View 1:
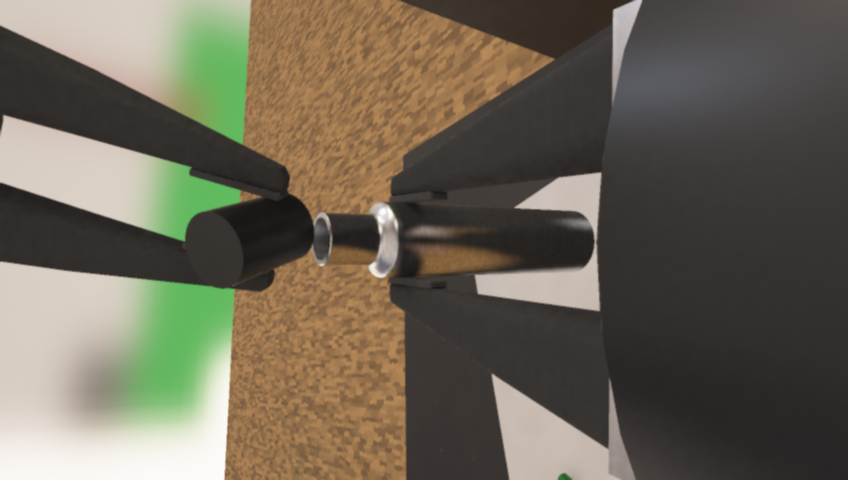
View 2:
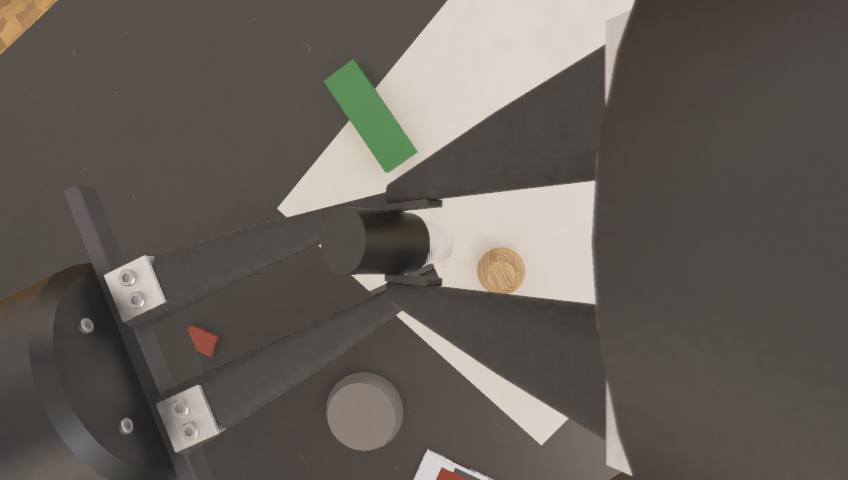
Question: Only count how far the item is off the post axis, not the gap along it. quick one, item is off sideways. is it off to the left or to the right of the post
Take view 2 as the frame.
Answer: to the right
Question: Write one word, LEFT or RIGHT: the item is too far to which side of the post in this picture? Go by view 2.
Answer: RIGHT
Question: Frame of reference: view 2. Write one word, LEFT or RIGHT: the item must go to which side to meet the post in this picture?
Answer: LEFT
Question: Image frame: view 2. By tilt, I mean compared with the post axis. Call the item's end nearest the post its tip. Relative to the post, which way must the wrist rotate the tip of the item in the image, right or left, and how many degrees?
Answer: Left, 32.6 degrees
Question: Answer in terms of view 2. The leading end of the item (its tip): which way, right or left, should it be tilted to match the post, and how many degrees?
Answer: Left, 32.6°
